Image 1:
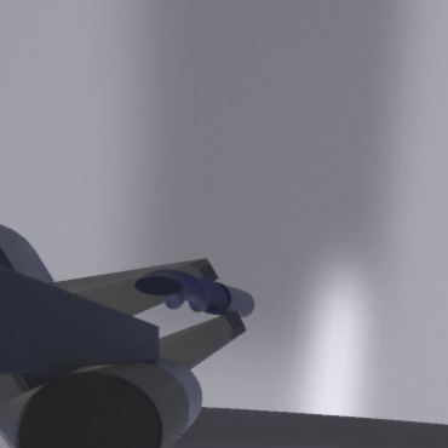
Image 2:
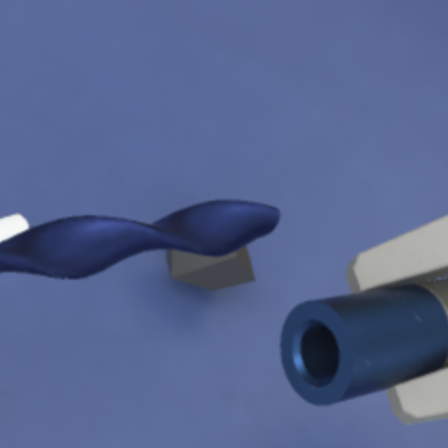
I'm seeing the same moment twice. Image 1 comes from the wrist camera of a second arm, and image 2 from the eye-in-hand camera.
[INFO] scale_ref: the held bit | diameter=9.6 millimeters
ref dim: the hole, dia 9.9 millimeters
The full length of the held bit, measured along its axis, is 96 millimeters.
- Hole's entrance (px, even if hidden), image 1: [155, 398]
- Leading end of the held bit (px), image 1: [158, 285]
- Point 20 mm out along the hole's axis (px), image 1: [169, 391]
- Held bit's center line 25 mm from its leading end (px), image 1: [188, 292]
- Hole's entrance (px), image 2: [315, 353]
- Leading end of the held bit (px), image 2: [266, 222]
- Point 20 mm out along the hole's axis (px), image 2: [219, 374]
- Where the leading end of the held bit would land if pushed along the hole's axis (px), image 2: [269, 221]
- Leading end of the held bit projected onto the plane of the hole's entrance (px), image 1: [158, 285]

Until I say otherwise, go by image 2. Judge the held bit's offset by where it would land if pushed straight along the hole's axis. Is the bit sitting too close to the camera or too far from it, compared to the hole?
Too far

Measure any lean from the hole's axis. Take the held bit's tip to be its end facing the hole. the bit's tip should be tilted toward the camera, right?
no

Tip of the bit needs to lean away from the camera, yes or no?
Yes

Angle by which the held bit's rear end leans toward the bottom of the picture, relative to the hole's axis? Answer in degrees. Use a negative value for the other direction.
2.2

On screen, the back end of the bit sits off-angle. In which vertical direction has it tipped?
Down

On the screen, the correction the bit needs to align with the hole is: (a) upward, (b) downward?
(b) downward

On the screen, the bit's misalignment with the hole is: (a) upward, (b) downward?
(a) upward
